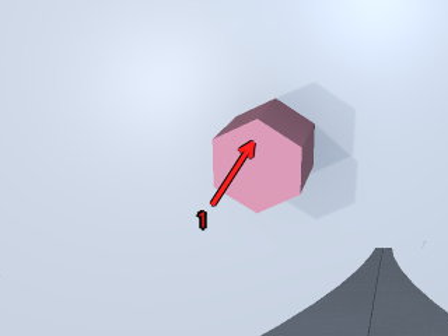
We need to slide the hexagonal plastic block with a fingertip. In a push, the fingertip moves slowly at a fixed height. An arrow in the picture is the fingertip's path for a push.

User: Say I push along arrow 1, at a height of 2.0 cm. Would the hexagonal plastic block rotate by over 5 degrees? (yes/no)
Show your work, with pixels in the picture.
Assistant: The push goes from (213, 203) to (251, 143).
In the picture, it goes mostly up.
The center of mass is at (266, 153).
The push's line passes left of the center of mass.
Pushing up, left of the center of mass, turns it clockwise.
Answer: yes
